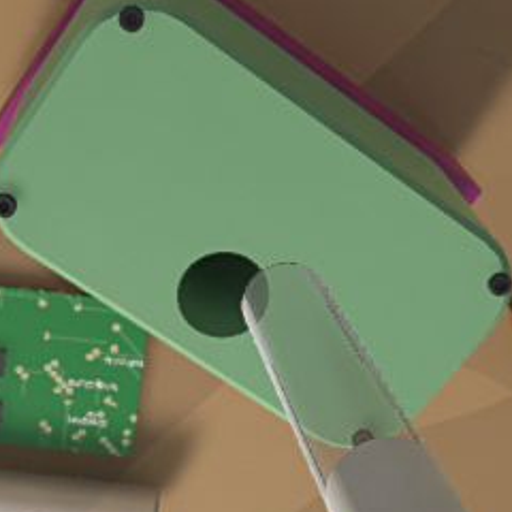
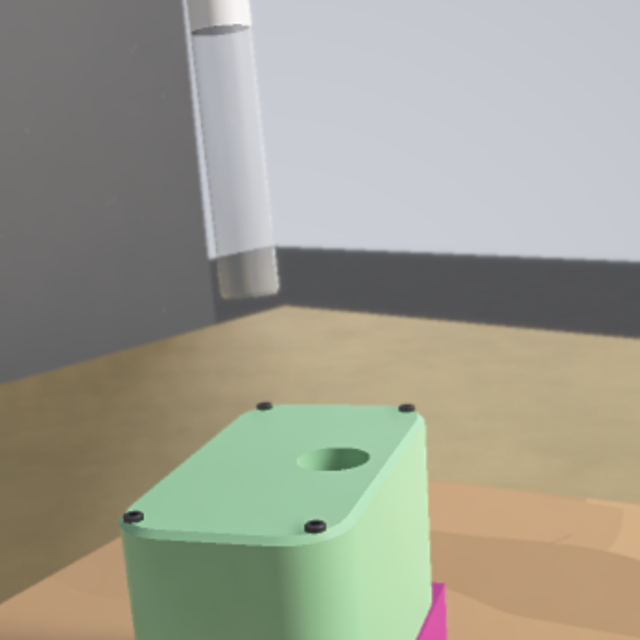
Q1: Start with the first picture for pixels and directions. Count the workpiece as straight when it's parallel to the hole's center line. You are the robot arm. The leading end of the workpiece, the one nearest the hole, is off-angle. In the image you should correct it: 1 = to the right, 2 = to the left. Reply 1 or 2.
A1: 1
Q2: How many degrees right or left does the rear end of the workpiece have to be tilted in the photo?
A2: 5.4° left.
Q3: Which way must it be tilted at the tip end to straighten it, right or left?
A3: right
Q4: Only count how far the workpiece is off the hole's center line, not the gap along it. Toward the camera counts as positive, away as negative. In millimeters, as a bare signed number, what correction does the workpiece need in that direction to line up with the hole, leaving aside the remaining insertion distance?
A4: -12.1
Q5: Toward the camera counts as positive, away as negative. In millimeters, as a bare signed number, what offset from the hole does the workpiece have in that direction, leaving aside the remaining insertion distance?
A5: 12.1
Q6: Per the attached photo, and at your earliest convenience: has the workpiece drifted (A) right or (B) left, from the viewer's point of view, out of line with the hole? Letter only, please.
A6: A
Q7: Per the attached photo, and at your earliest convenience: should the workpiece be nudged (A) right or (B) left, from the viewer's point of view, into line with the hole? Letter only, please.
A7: B
